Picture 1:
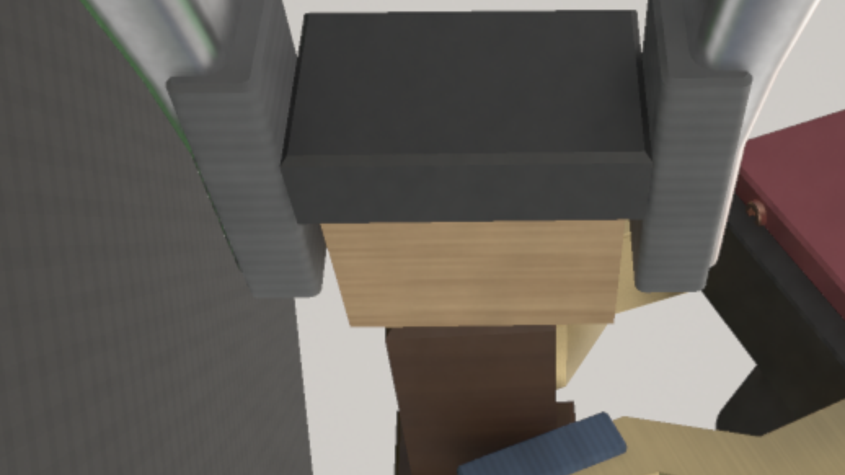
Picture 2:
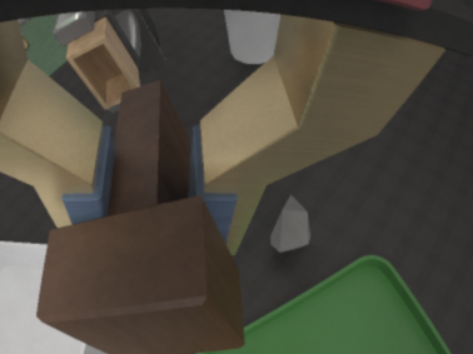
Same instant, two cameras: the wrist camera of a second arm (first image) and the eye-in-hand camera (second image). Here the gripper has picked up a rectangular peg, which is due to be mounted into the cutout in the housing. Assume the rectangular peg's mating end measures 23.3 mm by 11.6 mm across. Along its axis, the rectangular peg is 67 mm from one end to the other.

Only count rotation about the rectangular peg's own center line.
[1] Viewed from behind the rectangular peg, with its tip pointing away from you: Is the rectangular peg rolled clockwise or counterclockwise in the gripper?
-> counterclockwise
